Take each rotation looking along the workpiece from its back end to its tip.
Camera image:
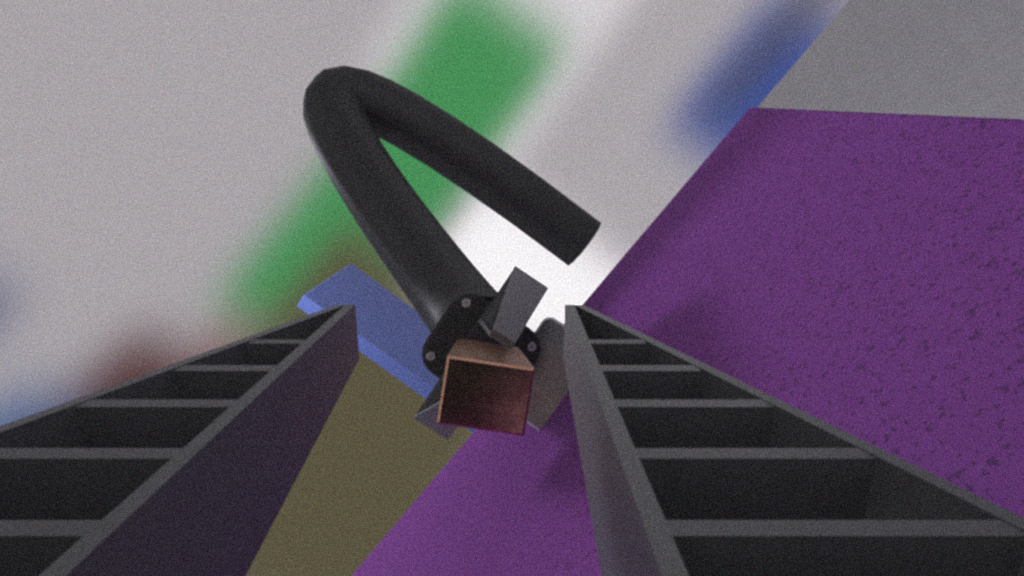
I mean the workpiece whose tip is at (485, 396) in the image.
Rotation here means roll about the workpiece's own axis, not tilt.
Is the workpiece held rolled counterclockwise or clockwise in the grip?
clockwise

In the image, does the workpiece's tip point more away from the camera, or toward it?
toward
